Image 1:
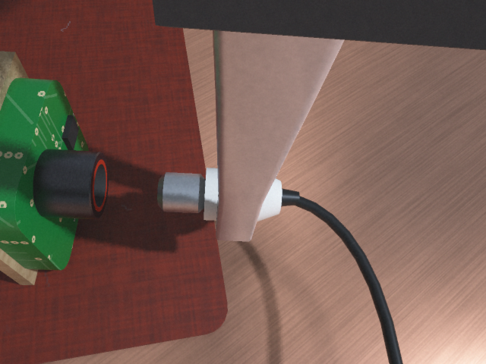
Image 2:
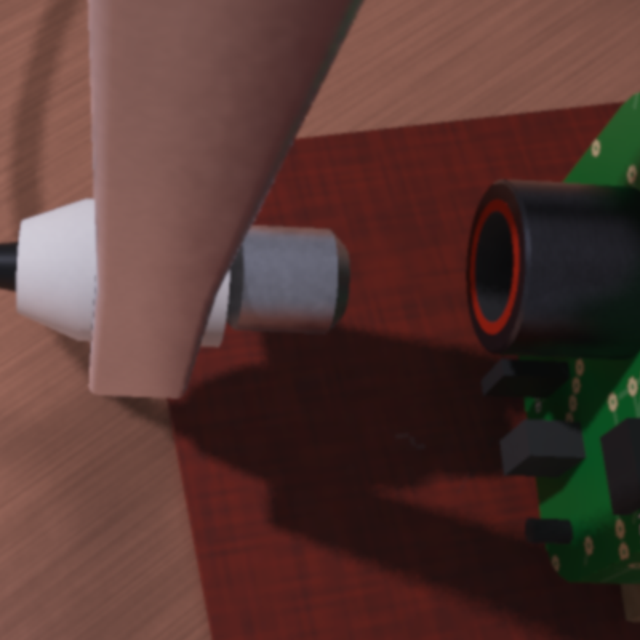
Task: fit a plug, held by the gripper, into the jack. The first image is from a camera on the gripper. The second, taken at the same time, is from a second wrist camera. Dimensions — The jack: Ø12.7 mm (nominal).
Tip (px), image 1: (159, 191)
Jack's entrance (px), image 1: (100, 185)
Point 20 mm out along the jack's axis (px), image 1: (169, 188)
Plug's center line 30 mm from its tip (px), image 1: (257, 196)
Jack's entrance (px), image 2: (493, 266)
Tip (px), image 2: (341, 282)
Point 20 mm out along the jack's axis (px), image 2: (319, 258)
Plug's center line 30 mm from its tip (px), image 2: (80, 269)
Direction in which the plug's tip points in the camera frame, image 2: [1.00, 0.05, 0.06]
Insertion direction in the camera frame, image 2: [1.00, 0.05, 0.06]
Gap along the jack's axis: 16.6 mm
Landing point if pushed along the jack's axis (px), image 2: (483, 289)
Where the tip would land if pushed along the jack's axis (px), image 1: (103, 188)
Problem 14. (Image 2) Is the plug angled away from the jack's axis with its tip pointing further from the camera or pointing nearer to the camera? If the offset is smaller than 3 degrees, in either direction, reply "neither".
neither
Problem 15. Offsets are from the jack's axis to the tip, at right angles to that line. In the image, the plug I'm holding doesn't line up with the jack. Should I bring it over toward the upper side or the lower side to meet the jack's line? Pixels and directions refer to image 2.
upper
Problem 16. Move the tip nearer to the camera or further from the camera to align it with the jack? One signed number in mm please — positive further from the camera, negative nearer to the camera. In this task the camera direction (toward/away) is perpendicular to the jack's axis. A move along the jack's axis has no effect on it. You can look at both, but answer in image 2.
-3.1
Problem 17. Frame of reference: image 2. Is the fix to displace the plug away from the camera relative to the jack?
No
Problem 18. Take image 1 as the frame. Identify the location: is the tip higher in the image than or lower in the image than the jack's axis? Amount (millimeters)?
Lower, 1.0 mm
